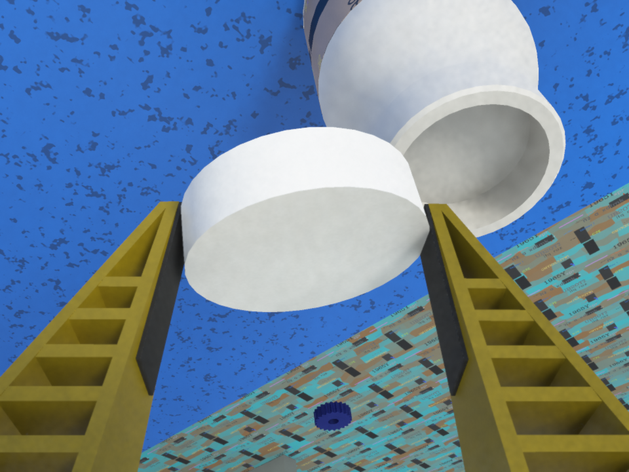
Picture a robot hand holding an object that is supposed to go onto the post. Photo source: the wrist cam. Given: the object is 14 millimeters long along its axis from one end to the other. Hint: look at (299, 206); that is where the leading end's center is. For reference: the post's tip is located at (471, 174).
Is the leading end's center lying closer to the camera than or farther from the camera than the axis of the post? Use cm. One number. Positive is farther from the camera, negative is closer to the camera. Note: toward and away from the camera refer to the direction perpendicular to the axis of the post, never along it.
-1.64
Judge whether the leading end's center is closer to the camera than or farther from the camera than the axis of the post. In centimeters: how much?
closer, 1.64 cm
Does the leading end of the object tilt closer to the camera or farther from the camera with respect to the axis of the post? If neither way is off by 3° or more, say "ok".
closer
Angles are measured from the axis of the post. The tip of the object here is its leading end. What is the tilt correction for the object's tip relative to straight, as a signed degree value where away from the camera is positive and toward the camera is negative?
+17°
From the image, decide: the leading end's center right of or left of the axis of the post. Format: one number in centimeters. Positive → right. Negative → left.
-4.06
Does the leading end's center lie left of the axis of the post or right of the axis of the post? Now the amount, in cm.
left, 4.06 cm
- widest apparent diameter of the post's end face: 191 px
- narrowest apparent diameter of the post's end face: 137 px
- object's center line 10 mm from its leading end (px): (306, 244)
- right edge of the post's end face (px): (563, 143)
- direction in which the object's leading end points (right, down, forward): [-0.18, -0.85, 0.50]
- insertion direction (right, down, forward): [-0.10, -0.67, 0.73]
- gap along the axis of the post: 1.06 cm
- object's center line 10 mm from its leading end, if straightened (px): (302, 236)
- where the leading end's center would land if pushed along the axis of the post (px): (295, 178)
